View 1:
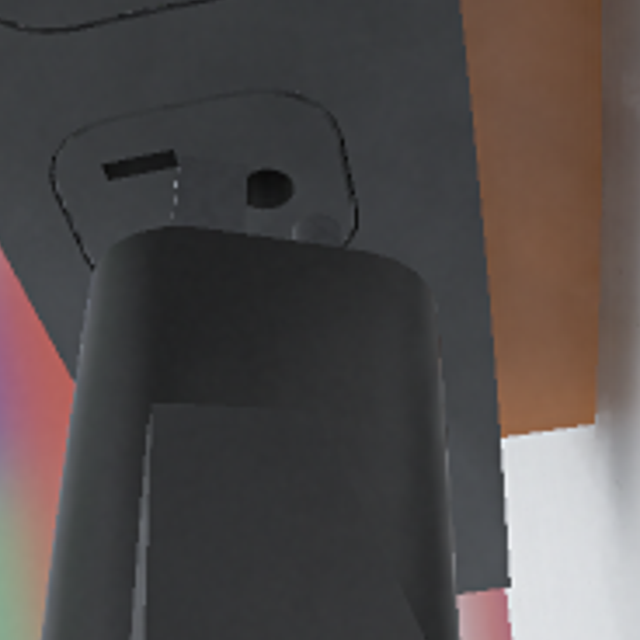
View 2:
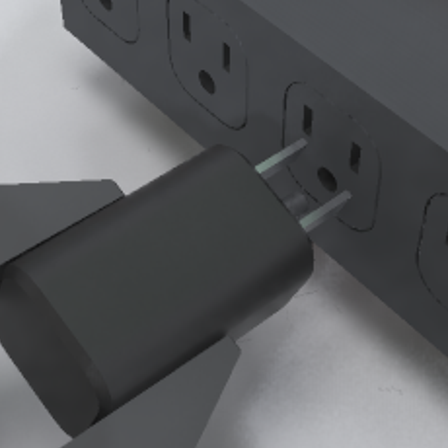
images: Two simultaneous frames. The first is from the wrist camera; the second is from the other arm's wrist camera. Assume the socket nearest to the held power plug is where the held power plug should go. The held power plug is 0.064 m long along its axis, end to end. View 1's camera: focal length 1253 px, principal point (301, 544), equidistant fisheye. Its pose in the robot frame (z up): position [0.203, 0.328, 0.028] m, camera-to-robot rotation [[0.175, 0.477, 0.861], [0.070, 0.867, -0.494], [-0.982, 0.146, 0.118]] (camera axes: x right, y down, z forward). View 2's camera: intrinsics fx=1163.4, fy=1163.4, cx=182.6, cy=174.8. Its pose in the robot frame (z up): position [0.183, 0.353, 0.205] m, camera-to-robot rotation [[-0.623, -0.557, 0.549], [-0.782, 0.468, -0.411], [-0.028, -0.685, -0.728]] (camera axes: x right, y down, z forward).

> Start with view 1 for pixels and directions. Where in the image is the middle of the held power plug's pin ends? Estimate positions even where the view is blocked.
(256, 219)
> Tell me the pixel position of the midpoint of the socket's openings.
(207, 200)
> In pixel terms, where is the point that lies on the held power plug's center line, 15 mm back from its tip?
(251, 336)
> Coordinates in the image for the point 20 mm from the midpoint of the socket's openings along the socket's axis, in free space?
(213, 358)
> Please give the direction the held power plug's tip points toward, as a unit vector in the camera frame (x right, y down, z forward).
[0.01, -0.85, 0.52]
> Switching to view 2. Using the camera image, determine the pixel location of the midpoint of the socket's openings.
(329, 158)
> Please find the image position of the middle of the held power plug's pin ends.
(312, 186)
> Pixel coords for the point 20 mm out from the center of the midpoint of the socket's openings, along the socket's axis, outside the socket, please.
(248, 209)
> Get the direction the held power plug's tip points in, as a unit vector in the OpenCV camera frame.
[0.75, -0.44, 0.49]
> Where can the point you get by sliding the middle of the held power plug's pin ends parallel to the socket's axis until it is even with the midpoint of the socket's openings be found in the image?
(328, 176)
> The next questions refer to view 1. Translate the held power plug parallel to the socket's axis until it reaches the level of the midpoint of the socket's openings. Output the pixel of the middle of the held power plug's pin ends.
(254, 190)
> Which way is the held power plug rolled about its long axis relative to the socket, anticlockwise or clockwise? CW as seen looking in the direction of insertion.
Clockwise
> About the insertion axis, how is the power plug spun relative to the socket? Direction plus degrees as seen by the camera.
CW 21.3°
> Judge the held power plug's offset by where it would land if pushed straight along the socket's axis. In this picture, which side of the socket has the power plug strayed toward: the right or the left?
It has strayed toward the right.
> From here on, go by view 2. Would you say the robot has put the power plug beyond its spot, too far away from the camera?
Yes
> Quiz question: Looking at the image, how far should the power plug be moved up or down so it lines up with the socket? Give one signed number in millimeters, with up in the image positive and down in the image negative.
+2.8 mm
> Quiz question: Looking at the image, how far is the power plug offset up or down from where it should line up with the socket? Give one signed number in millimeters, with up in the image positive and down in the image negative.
-2.8 mm
